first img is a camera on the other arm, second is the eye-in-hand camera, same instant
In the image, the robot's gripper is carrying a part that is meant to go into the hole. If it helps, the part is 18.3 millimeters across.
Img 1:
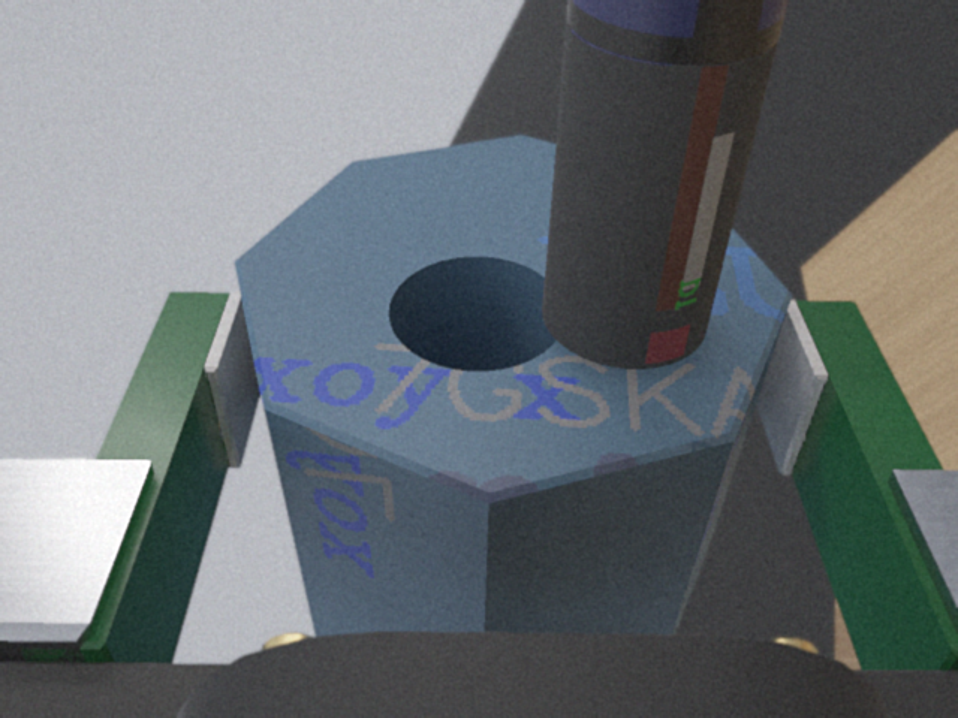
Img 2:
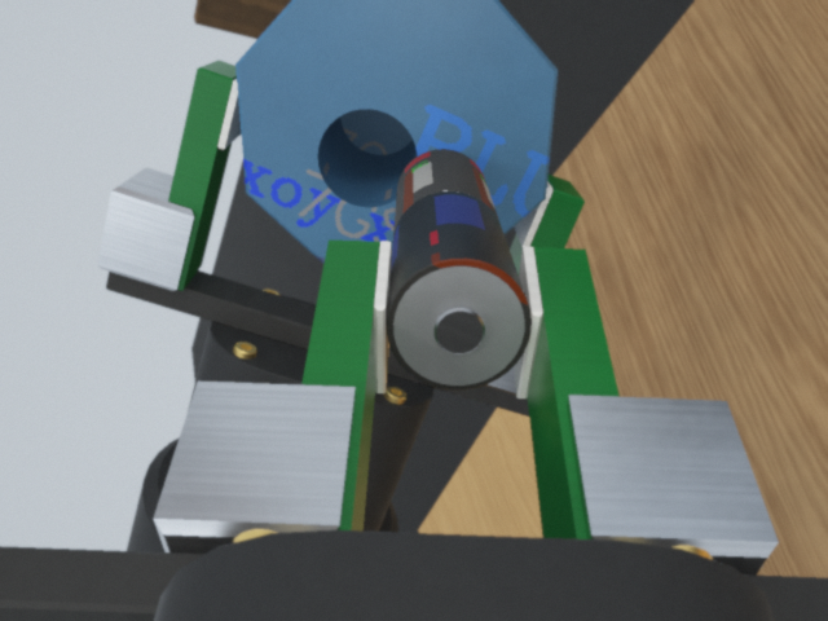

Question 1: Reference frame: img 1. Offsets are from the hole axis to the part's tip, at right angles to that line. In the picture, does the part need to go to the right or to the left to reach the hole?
It needs to go to the left.
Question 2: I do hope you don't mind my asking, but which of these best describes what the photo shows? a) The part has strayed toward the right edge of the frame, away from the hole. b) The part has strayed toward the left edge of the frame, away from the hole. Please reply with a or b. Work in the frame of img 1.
a
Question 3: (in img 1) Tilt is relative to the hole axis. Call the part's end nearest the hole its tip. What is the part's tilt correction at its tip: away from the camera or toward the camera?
The tip needs 2.4° away from the camera.
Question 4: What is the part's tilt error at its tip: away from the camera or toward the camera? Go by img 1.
The tip is off by 2.4° toward the camera.
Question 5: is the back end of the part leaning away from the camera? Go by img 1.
yes
